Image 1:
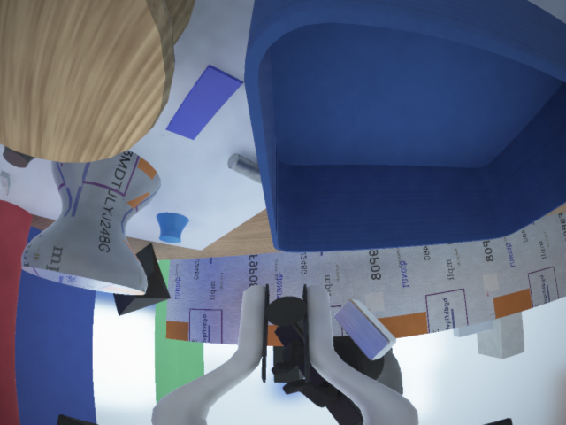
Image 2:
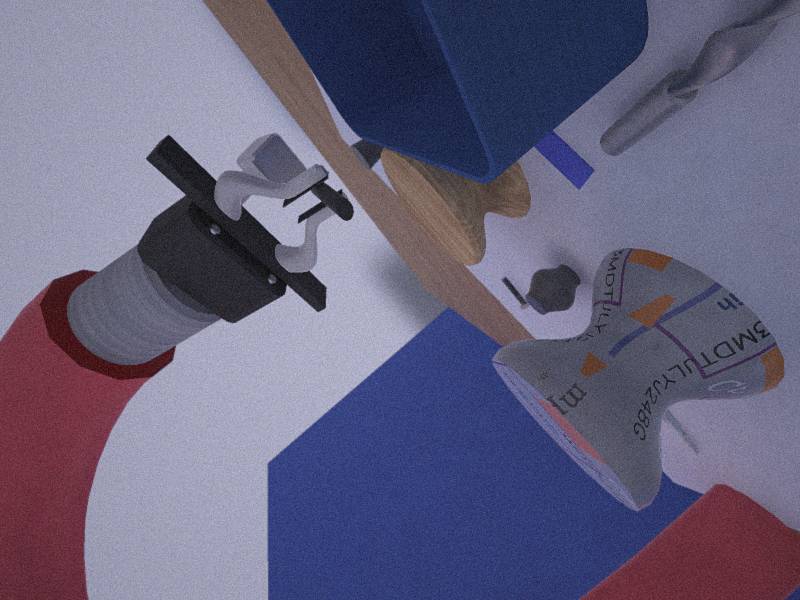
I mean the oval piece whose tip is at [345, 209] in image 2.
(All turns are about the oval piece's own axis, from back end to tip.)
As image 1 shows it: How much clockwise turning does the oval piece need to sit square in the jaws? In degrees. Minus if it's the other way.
16
